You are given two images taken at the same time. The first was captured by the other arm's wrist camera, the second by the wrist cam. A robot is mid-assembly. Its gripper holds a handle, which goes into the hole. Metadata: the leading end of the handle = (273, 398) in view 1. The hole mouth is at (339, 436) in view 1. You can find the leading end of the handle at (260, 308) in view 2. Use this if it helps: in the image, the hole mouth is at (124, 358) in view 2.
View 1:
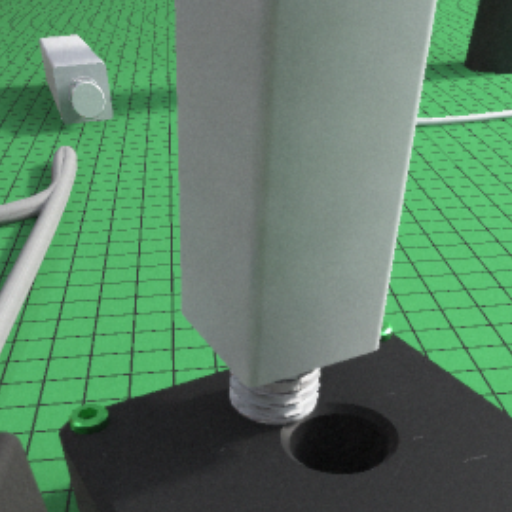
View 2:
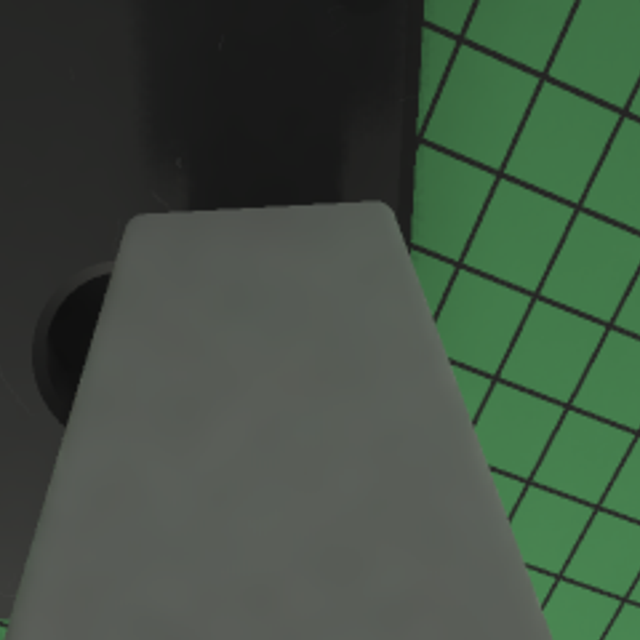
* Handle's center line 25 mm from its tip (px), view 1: (282, 268)
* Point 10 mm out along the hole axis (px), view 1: (342, 385)
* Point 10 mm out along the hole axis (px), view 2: (125, 384)
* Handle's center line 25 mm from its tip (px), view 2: (262, 381)
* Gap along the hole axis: 0.8 mm
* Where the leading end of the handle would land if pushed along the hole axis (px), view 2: (259, 306)
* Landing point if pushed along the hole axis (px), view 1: (273, 401)
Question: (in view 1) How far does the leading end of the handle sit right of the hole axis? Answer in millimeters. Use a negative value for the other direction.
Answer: -11.5
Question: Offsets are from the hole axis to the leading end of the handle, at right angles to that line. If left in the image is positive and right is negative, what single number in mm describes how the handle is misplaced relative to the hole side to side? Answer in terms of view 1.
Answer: +11.5 mm
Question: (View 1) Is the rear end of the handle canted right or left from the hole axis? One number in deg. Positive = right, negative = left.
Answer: 4
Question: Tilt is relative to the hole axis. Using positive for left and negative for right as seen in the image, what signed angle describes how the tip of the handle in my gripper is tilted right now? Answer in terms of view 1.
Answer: 4°
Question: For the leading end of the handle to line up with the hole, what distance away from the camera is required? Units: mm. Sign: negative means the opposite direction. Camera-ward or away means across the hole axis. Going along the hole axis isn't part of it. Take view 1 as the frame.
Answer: -9.9
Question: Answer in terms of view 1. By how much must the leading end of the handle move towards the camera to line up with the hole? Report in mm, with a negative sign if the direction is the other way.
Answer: 9.9
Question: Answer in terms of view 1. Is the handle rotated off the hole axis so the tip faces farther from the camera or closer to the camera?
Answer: Farther
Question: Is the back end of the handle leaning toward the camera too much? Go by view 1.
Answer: Yes
